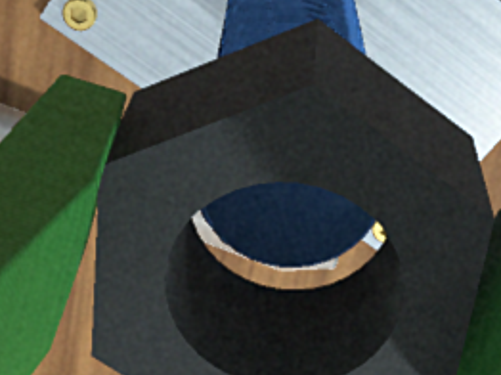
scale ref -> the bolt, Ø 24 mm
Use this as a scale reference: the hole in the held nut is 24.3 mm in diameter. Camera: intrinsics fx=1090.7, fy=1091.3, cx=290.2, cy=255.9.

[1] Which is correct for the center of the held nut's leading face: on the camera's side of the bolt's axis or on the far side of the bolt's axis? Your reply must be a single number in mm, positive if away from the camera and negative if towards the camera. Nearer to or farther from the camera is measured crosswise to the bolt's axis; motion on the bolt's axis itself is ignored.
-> 0.0

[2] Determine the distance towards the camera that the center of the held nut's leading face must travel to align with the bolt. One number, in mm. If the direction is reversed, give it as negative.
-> 0.0

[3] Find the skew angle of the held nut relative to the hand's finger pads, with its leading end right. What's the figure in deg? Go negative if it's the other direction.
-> 2

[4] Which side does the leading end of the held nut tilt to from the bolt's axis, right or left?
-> Right

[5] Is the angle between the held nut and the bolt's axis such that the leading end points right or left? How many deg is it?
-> Right, 2 deg

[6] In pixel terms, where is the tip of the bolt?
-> [291, 187]

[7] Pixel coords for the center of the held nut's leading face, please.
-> [291, 200]

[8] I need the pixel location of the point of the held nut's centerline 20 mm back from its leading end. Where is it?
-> [284, 288]

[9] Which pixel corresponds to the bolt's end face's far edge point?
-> [291, 265]

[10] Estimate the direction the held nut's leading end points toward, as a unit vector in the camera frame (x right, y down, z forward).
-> [0.04, -0.49, 0.87]

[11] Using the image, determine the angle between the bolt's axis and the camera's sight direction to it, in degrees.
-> 25 deg

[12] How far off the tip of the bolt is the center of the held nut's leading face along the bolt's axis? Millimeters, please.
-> 3.7 mm

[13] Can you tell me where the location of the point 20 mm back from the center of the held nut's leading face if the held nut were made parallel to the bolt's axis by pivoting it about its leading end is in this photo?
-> [292, 286]

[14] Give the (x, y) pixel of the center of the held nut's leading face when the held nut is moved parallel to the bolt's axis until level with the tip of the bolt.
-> [291, 187]

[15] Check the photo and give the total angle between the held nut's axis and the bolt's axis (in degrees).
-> 3 deg
